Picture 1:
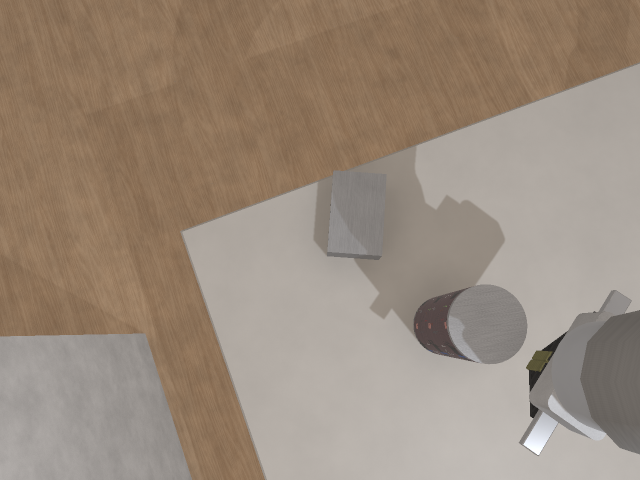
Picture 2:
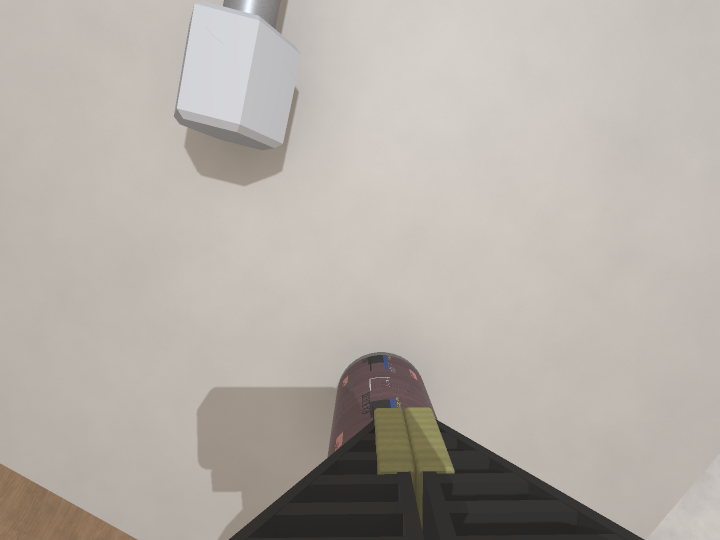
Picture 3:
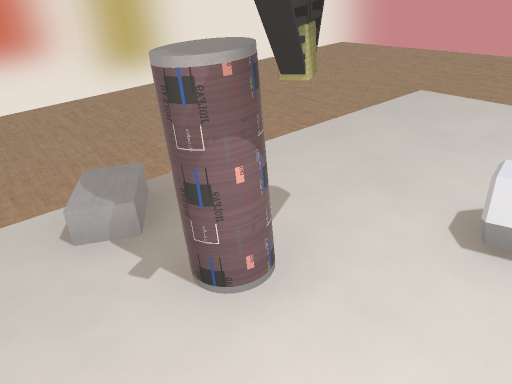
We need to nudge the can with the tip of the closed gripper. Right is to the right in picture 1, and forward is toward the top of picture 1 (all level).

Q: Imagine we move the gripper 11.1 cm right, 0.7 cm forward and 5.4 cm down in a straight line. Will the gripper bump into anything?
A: No.
